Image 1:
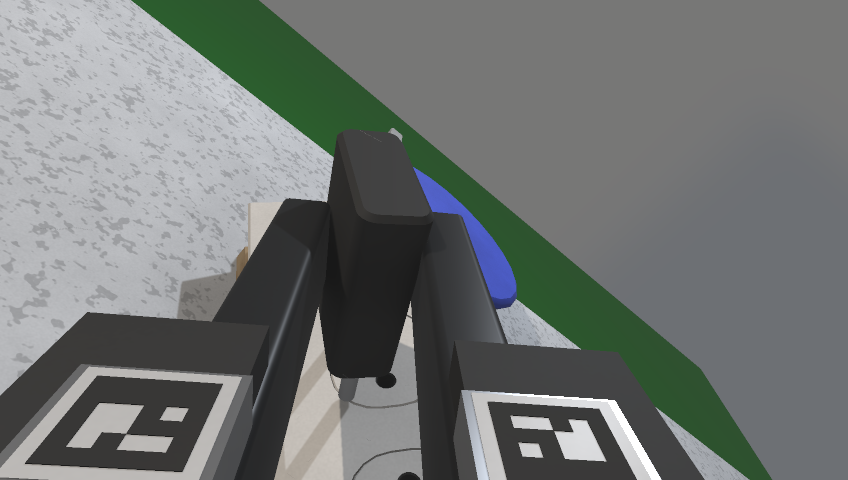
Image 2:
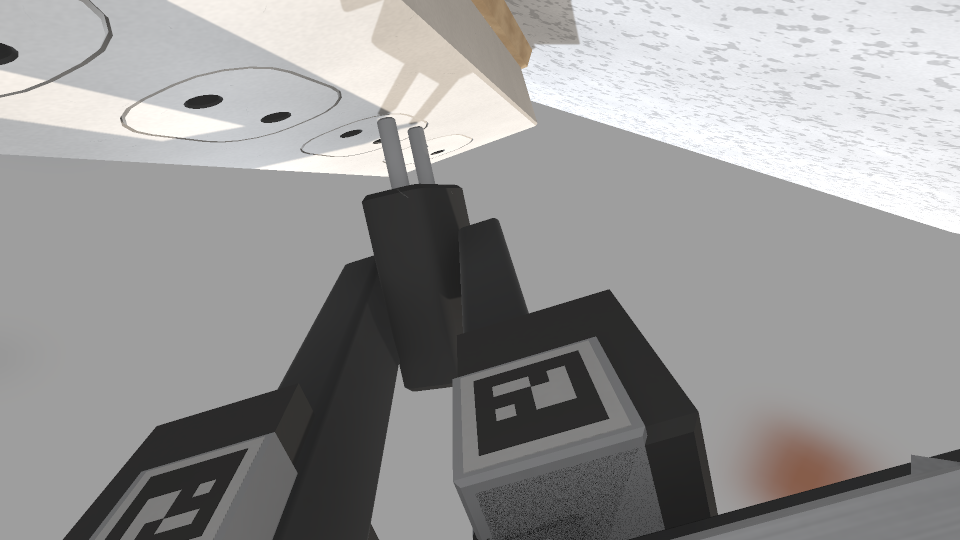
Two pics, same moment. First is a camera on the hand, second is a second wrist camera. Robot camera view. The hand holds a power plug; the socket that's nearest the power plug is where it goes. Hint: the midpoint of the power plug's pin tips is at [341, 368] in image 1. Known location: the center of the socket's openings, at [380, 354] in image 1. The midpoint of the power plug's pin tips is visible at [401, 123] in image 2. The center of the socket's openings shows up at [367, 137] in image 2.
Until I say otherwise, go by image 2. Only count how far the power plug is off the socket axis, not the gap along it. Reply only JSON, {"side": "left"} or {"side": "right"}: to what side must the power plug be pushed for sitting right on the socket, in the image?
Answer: {"side": "left"}
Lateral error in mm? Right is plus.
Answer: 9 mm
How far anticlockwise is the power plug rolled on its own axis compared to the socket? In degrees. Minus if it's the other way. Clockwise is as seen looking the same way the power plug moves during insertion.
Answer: 1
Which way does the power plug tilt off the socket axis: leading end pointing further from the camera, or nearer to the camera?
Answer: nearer
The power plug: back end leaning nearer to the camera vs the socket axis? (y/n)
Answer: no
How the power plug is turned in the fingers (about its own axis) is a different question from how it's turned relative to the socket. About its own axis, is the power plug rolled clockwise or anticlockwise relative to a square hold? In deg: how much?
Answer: 13° anticlockwise
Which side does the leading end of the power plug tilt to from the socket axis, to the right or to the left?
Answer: right
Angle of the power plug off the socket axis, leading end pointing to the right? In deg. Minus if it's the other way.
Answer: 5
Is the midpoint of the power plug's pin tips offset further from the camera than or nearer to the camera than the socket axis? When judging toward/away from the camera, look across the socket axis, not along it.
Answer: nearer
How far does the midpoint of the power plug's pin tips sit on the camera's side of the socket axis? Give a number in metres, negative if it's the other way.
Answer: 0.009
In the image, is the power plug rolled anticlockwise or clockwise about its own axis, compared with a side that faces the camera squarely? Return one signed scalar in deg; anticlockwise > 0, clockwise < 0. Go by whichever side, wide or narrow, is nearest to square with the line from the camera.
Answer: 21
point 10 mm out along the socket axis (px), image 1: [382, 329]
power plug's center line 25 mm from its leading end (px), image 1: [355, 302]
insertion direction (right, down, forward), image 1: [-0.12, 0.79, 0.60]
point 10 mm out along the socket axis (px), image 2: [379, 173]
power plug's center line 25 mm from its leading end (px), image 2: [422, 220]
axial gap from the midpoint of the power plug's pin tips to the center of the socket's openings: 0.001 m
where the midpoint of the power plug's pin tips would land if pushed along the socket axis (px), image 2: [400, 119]
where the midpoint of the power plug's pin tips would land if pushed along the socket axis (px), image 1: [341, 370]
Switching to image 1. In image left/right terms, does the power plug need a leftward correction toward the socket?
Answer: No
